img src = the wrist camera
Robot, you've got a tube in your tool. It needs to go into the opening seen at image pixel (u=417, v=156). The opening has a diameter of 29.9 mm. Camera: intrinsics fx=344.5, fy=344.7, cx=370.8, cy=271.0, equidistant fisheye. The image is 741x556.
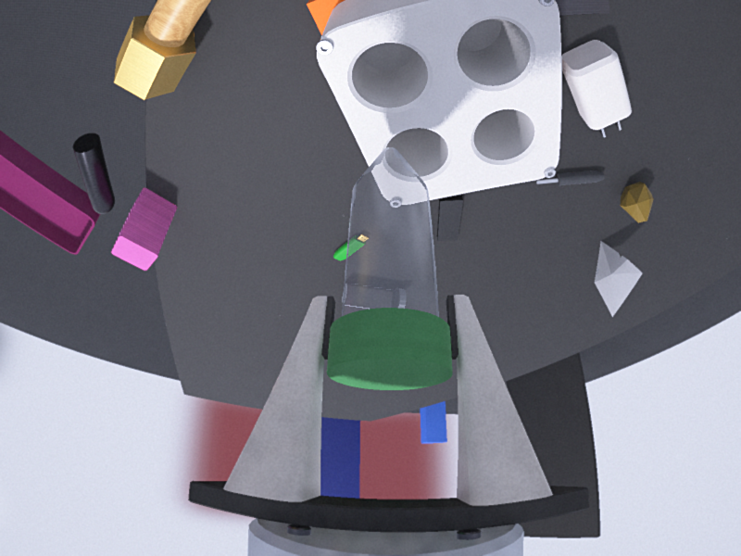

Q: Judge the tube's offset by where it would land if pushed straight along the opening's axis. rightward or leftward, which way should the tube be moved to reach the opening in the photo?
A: rightward
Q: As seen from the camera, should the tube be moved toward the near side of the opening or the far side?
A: far
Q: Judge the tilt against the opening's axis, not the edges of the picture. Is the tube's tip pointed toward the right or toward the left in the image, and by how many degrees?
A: Toward the right, 2°
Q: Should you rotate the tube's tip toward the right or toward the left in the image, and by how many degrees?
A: Toward the left, 2°
